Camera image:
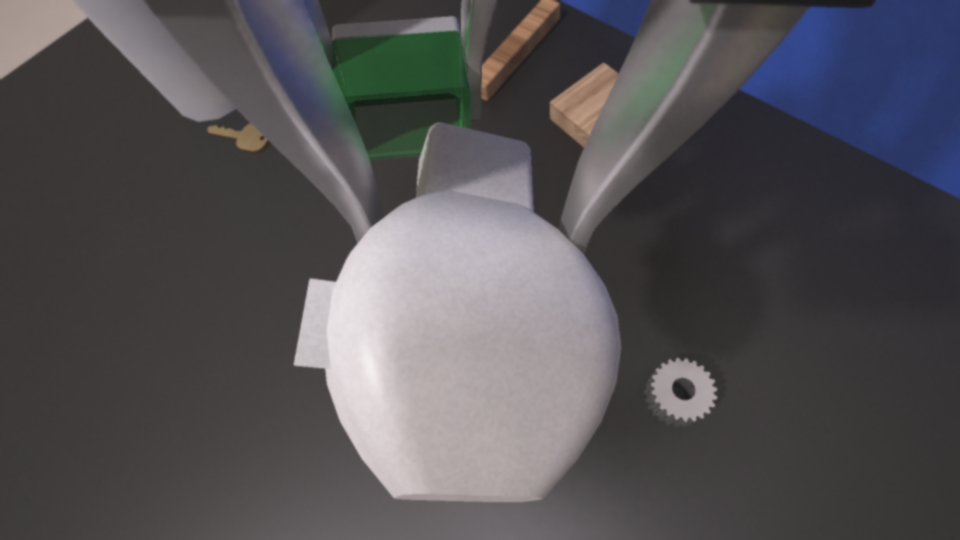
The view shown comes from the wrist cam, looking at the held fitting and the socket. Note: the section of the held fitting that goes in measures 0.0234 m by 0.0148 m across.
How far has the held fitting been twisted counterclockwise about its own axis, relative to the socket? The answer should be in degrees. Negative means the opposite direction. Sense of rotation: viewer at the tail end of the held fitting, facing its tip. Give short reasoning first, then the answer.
Across its tip, its midline runs from [426, 142] to [518, 162]
Matched to the socket, that would run from [425, 151] to [521, 153]
So it's rolled about 17° clockwise
Answer: -17

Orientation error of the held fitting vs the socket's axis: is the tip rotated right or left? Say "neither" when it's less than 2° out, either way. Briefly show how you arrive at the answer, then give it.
Tip at [473, 152]
50 mm back along its center line: [470, 362]
If it were straight, that would be at [508, 361]
The difference has a component of 37.9 px left
At about 5.38 px/mm, that's 37.9 / 5.38 = 7.0 mm
Its tail end leans asin(7.0 / 50) = 8° that way, so its tip points right
Answer: Right

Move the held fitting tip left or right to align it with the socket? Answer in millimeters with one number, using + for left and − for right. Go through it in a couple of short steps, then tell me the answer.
Tip at [473, 152], socket at [406, 127]
Gap along the axis ≈ 10.1 mm
Pushed straight in, it lands at [468, 119]
Its miss has a component of 61.9 px right
Scale that way ≈ 4.18 px/mm
Offset = 61.9 / 4.18 = 14.8 mm
Answer: 14.8

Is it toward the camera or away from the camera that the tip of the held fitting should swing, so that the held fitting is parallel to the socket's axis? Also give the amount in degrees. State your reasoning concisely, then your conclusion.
If it were straight, the held fitting would be seen about 50° from end-on
It's seen about 49° from end-on
Its tail end leans 50 - 49 = 1° toward the camera, so its tip points away from the camera
Answer: Toward, 1°

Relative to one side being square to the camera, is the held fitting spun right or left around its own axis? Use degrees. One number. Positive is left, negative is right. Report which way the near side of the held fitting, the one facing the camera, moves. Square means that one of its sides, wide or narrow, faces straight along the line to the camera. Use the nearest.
-17

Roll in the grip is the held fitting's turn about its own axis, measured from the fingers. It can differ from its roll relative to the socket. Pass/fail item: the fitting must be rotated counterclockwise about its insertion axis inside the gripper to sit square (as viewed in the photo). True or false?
True

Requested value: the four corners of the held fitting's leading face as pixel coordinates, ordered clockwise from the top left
[433, 120], [530, 143], [508, 180], [420, 161]

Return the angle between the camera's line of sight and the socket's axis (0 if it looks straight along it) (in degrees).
47°
